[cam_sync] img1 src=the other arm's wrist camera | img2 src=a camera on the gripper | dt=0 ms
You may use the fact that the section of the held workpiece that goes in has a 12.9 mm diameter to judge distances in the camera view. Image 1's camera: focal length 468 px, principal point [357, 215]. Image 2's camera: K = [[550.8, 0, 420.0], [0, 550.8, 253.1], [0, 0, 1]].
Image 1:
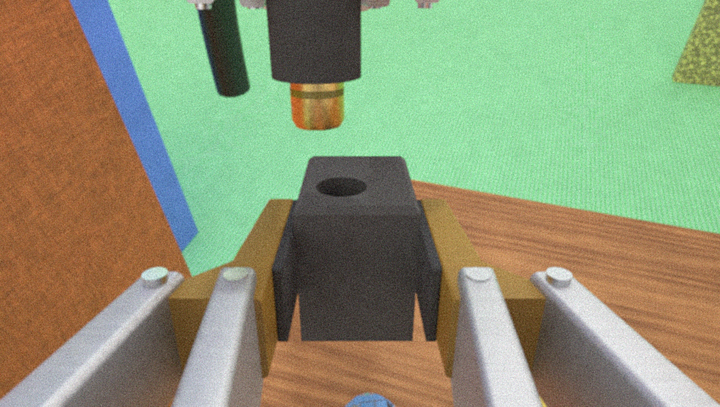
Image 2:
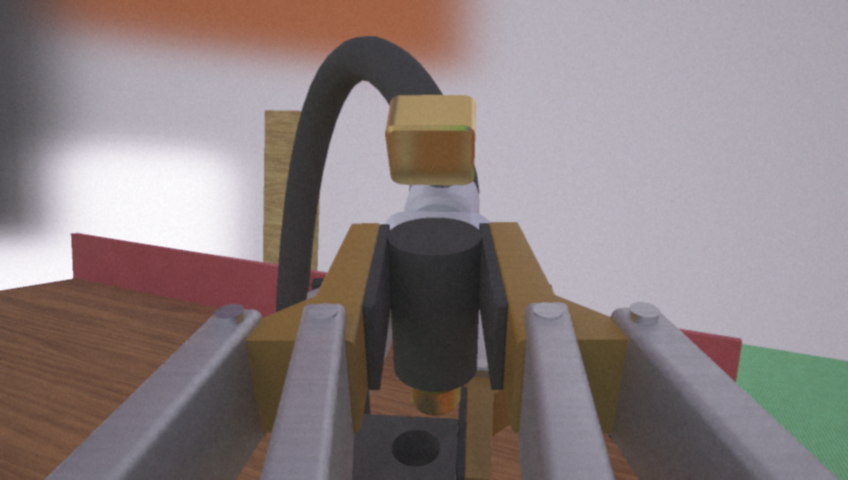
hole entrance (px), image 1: [341, 186]
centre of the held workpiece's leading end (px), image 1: [318, 124]
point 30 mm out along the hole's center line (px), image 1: [339, 67]
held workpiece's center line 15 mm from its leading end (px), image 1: [316, 61]
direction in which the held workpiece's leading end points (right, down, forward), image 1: [0.00, 0.90, 0.43]
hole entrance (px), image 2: [415, 447]
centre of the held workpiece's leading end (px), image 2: [435, 400]
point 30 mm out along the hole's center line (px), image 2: [413, 357]
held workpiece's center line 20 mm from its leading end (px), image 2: [435, 336]
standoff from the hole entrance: 16.5 mm
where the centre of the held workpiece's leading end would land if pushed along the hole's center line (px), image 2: [435, 448]
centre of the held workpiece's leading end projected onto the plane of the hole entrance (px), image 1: [320, 186]
